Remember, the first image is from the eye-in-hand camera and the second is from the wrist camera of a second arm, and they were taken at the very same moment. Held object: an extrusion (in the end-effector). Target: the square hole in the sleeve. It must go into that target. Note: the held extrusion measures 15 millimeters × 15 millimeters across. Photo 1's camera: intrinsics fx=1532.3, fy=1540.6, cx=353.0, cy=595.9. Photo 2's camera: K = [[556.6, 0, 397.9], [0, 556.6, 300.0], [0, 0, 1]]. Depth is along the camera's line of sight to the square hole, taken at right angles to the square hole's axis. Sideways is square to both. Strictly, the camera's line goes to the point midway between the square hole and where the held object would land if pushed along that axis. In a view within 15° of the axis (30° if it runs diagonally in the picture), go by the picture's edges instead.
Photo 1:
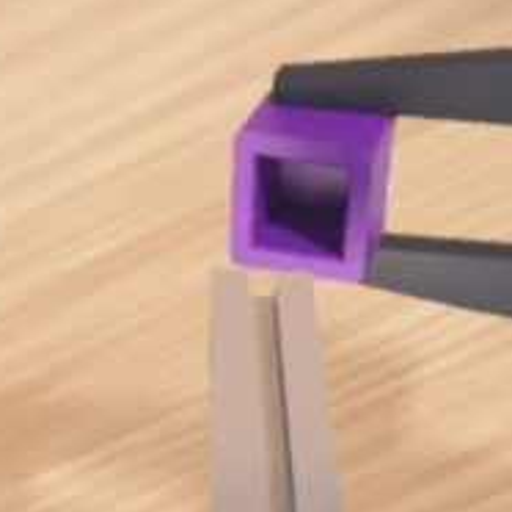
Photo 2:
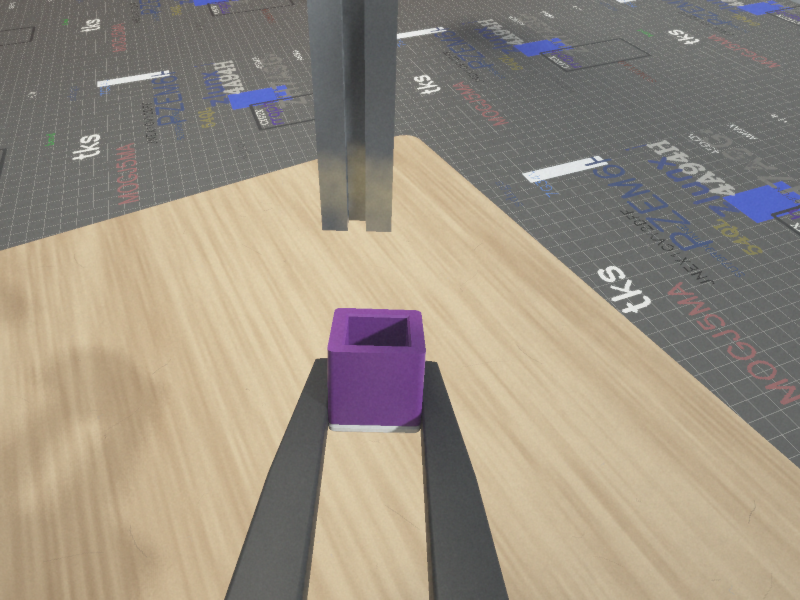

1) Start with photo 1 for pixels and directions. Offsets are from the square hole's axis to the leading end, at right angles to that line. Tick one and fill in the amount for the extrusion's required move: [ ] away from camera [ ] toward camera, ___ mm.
Toward camera, 4.3 mm
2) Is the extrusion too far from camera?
Yes
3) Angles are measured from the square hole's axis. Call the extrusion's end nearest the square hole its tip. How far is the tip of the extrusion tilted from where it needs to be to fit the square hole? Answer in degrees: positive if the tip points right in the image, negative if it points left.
-15°
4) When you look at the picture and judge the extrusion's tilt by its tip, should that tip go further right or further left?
The tip should go further right.
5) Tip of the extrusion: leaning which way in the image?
Left
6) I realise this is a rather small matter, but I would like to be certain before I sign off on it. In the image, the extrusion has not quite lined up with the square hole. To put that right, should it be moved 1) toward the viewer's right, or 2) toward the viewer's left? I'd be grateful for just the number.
2
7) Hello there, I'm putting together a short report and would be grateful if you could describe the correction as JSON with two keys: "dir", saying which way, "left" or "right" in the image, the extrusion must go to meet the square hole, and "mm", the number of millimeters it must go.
{"dir": "left", "mm": 2.9}
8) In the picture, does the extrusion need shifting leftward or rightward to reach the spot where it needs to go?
It needs shifting leftward.
